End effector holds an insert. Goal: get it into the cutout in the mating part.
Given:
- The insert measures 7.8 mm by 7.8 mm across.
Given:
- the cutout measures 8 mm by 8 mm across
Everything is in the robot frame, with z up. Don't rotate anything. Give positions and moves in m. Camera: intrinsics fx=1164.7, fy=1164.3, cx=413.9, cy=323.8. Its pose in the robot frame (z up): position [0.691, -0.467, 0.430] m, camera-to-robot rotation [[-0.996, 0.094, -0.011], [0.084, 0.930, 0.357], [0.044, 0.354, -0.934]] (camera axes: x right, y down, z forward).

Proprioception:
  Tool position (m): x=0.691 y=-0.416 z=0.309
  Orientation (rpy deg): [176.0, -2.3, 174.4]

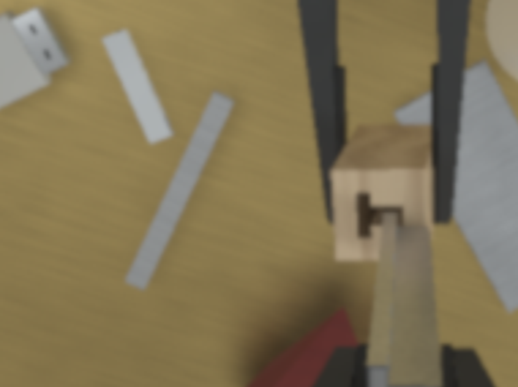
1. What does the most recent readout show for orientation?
[176.0, -2.3, 174.4]
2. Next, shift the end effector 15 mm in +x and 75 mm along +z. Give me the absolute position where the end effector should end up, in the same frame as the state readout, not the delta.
x=0.706 y=-0.416 z=0.384
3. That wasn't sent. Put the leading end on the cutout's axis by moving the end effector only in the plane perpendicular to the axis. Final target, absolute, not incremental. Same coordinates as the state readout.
x=0.695 y=-0.420 z=0.308
